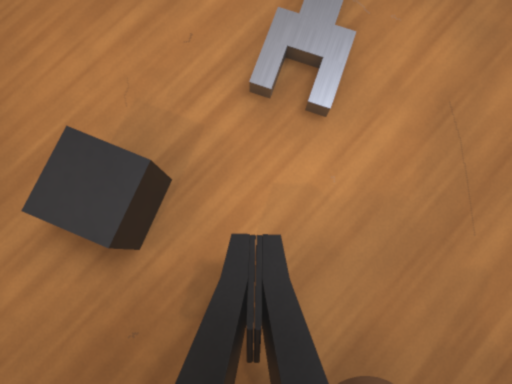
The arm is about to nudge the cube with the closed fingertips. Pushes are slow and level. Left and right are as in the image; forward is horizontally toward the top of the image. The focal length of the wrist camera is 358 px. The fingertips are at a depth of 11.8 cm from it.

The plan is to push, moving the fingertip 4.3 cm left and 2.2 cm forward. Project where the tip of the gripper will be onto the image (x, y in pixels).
[129, 188]

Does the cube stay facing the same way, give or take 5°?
No.

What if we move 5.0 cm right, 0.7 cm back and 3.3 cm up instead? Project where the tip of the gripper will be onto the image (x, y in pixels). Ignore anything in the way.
[466, 286]
